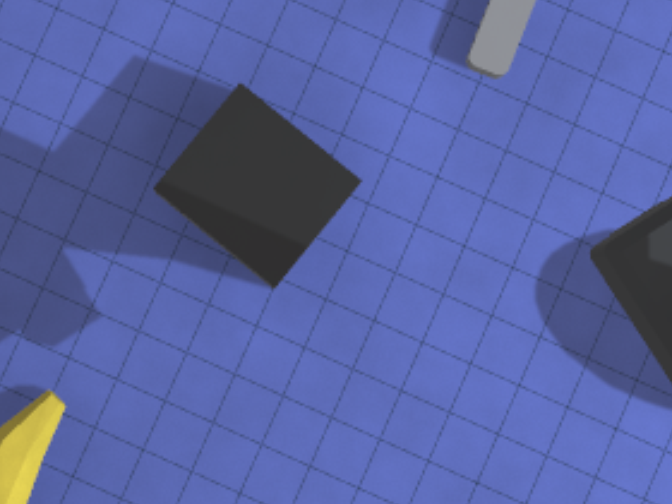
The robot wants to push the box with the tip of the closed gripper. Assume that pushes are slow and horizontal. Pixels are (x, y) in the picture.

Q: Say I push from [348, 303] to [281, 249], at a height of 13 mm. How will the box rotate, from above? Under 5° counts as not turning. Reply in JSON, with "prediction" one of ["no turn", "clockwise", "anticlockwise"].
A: {"prediction": "clockwise"}
